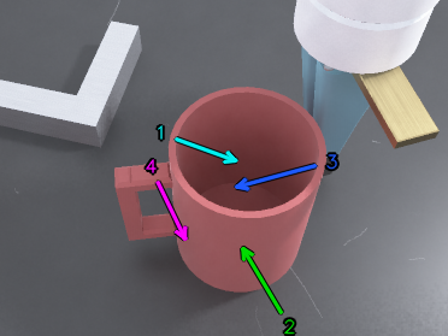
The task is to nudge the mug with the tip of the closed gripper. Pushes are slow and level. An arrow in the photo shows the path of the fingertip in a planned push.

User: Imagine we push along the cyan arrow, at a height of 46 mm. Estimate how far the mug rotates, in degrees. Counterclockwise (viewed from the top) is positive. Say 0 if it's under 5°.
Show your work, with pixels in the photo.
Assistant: The push goes from (176, 139) to (235, 160).
In the photo, it goes mostly right.
The center of mass is at (230, 203). Projected to the push's height, it's at (230, 198).
The push's line passes above the center of mass.
Pushing right, above the center of mass, turns it clockwise.
Answer: -34
